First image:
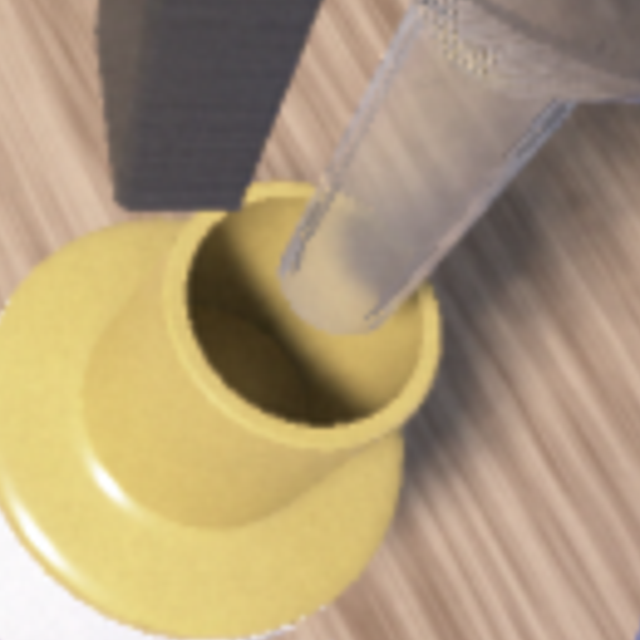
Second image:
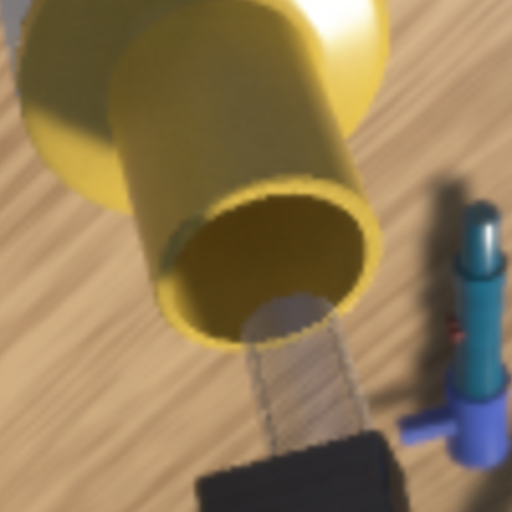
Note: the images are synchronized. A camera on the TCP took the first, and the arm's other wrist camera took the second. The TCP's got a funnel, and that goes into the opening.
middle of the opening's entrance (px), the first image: (304, 308)
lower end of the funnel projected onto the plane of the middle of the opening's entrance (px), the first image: (304, 312)
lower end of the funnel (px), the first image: (339, 279)
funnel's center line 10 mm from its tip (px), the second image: (311, 410)
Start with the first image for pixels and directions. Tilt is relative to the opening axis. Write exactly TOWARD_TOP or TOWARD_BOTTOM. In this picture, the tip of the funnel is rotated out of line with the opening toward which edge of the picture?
TOWARD_BOTTOM
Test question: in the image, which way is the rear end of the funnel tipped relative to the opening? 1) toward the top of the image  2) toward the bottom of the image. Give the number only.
1
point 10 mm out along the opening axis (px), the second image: (291, 344)
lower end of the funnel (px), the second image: (289, 326)
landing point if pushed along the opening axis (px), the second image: (271, 270)
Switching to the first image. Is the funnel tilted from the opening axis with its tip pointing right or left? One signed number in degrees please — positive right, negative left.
5
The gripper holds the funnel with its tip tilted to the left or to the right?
The tip is tilted to the right.
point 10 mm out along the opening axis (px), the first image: (349, 265)
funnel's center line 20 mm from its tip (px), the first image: (419, 161)
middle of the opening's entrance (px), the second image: (268, 271)
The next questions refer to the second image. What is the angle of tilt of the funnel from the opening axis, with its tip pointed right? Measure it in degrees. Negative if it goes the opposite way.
3
